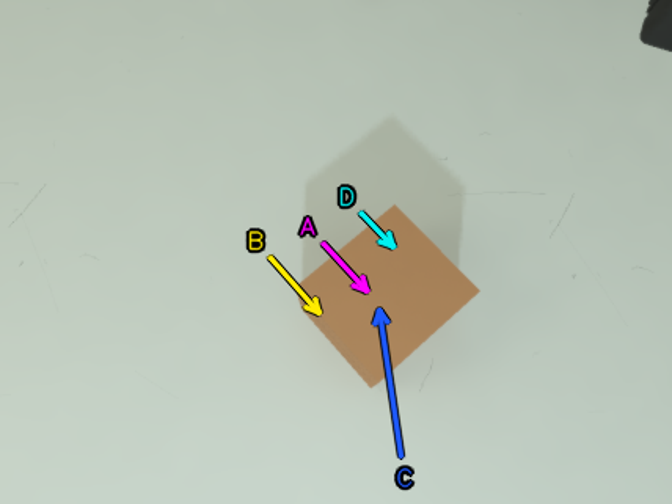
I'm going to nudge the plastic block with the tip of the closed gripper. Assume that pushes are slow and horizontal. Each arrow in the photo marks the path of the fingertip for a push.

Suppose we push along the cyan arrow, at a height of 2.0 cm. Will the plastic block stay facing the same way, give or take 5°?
No.
